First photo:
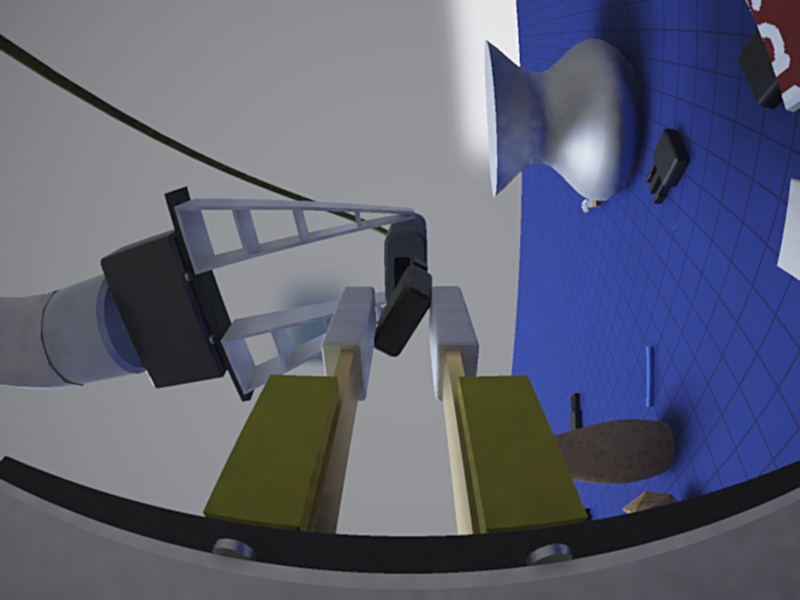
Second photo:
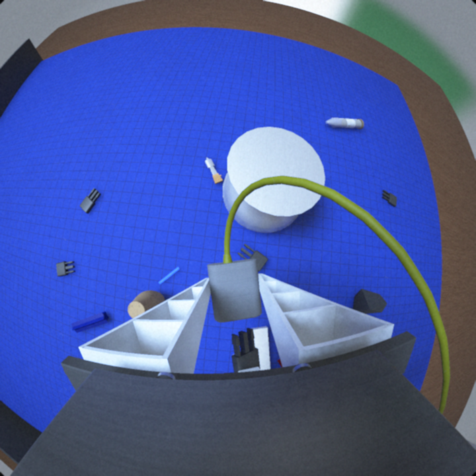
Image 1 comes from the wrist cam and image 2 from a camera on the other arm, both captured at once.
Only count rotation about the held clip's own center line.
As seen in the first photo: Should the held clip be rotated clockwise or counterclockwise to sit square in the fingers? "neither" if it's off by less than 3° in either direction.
Counterclockwise

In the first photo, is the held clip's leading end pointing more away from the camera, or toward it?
Away

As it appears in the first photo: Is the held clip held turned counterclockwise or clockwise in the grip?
Clockwise

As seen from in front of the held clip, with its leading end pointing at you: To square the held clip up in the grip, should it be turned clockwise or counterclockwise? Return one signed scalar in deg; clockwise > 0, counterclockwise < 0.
29
